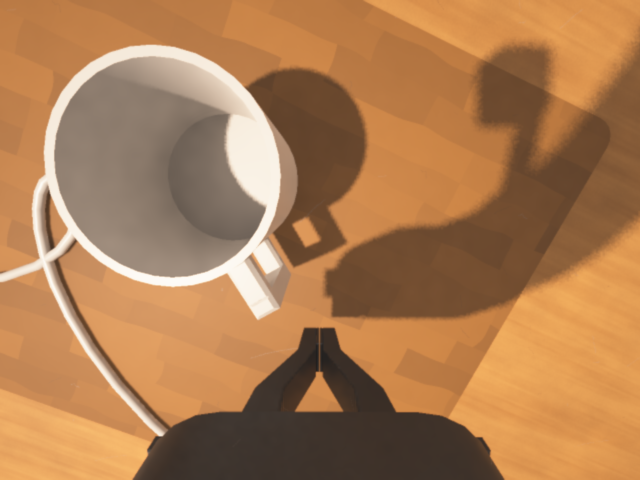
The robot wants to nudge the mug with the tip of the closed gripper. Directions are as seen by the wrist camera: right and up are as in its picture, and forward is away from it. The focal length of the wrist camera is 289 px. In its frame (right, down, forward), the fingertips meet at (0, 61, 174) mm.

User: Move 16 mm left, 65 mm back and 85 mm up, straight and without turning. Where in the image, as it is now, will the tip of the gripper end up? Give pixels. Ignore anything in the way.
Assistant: (277, 177)

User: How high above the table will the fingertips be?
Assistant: 84 mm

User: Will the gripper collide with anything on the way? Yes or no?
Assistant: Yes

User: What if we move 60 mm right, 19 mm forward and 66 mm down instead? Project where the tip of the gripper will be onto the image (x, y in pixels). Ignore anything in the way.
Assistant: (408, 429)
